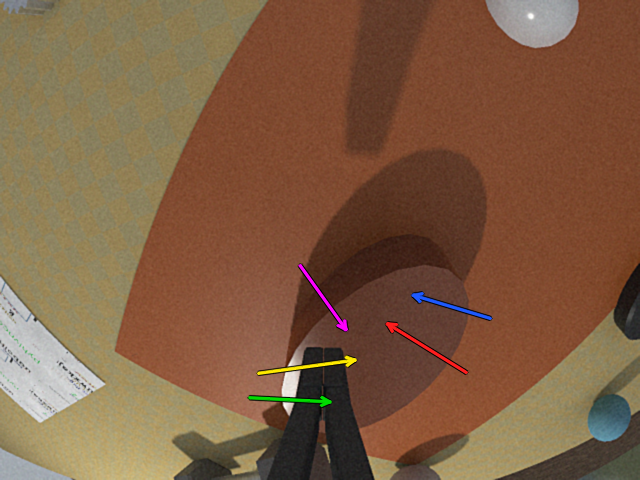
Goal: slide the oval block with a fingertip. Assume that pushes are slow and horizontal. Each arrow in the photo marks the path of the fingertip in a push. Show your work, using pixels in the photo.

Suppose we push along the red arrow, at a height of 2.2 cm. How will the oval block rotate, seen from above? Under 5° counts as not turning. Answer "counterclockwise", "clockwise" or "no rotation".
Center of mass: [365, 352]
Path: [466, 372] to [387, 323]
Looking along the push, its line passes 2.7 cm right of the center of mass.
Pushing on the right turns it counterclockwise.
Answer: counterclockwise
